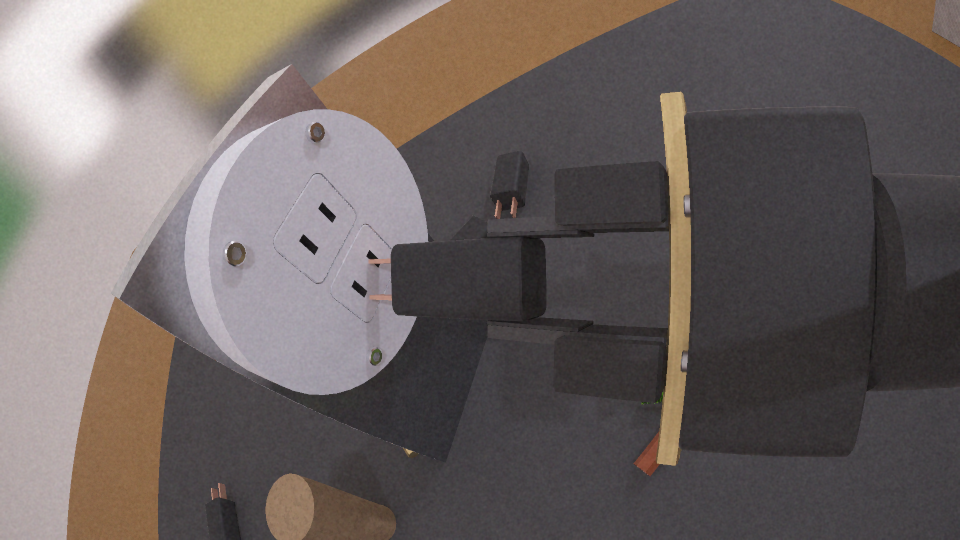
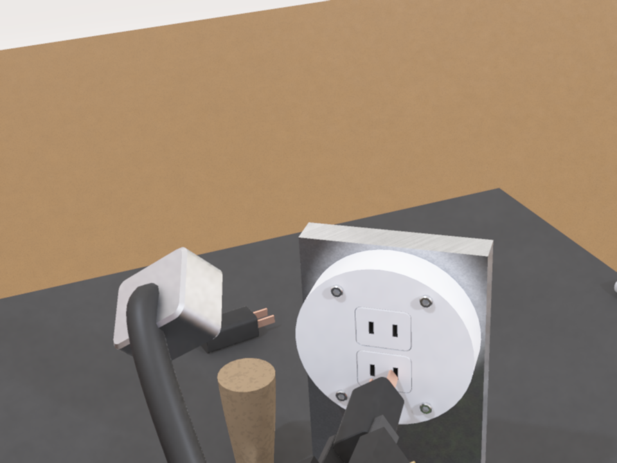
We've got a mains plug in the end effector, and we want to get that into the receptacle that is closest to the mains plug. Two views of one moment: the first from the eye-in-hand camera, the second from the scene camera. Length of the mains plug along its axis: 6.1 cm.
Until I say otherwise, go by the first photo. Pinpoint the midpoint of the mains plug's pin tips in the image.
[374, 279]
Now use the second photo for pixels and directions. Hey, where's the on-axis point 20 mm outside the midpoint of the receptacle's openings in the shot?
[374, 393]
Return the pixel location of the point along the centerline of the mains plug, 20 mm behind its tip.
[376, 400]
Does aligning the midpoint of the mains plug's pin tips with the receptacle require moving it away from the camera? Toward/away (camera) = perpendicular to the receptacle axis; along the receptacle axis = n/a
No
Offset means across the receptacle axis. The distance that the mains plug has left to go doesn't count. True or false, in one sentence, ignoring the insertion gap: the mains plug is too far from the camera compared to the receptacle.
True, it is too far from the camera.
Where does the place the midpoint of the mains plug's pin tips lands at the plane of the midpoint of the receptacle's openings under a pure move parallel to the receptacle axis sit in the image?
[384, 377]
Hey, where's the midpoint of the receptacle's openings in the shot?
[384, 371]
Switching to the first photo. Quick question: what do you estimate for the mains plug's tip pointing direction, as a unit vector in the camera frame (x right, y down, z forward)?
[-0.88, 0.03, 0.47]
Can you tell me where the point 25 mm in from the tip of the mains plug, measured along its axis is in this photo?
[429, 279]
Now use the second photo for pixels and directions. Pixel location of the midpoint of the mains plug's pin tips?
[384, 378]
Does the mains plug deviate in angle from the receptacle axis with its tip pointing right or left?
Left
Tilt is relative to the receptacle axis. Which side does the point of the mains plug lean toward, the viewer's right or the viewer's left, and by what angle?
The viewer's left, 3°
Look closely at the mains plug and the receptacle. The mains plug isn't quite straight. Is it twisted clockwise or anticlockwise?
anticlockwise
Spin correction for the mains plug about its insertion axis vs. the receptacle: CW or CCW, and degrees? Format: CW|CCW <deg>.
CW 34
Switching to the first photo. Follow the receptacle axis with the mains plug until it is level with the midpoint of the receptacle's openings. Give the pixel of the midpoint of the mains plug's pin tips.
[373, 279]
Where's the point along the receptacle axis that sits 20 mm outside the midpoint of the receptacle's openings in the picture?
[409, 276]
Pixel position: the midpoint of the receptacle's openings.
[366, 273]
